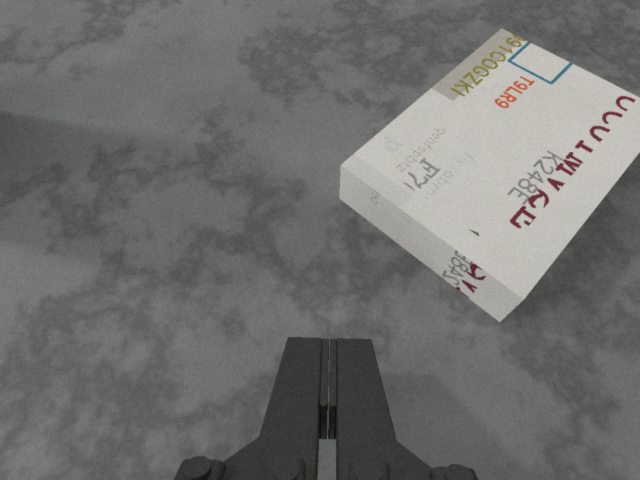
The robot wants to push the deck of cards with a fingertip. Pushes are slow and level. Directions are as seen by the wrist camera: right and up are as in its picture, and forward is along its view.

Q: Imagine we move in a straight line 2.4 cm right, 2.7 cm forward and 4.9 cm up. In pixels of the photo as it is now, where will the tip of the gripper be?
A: (399, 186)

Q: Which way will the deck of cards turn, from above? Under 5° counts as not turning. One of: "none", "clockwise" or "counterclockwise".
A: clockwise

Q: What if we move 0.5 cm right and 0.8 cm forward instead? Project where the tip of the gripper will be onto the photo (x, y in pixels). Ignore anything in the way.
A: (346, 346)

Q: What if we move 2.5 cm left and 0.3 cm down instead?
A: (236, 365)

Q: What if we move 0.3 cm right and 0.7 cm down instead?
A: (338, 377)

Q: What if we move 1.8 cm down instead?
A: (329, 418)
